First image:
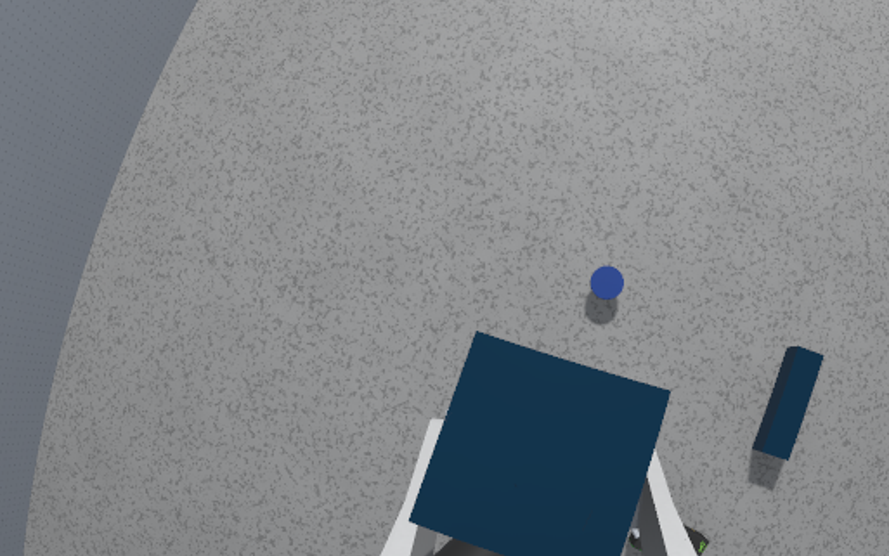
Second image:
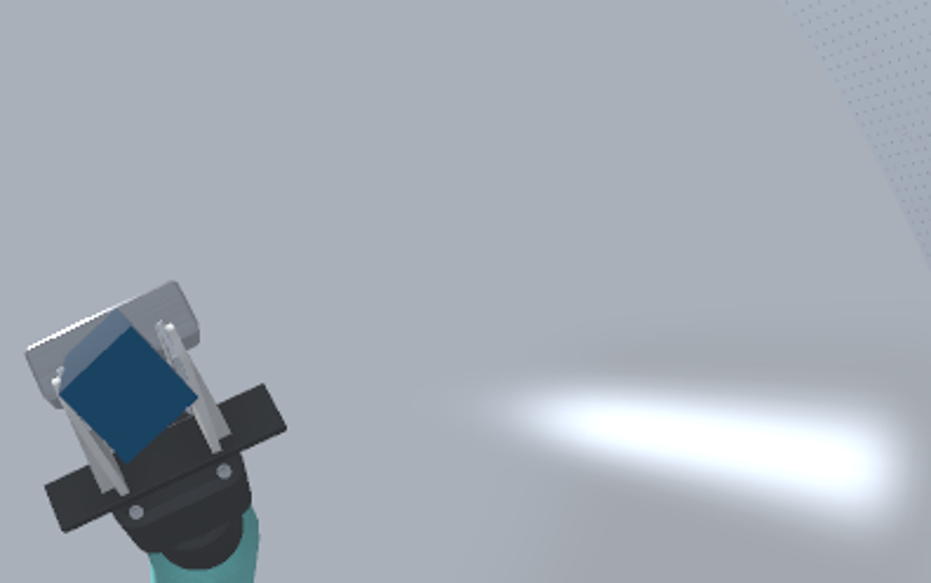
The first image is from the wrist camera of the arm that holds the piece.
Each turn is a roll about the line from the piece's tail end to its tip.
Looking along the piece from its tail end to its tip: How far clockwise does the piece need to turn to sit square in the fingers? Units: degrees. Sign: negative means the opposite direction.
-18

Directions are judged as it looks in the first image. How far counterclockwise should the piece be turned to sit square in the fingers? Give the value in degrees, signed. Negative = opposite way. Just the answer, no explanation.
+18

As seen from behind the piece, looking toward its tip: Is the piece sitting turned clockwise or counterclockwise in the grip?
clockwise
